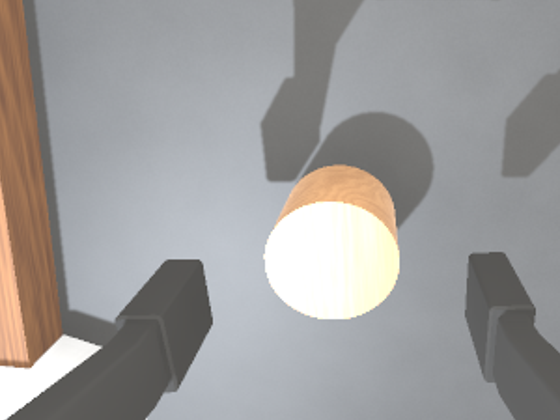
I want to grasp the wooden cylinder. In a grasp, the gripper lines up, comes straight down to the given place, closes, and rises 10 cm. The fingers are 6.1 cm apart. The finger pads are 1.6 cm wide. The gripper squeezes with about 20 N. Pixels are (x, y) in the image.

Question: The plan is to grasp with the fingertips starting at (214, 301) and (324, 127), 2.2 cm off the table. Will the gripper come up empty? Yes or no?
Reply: Yes
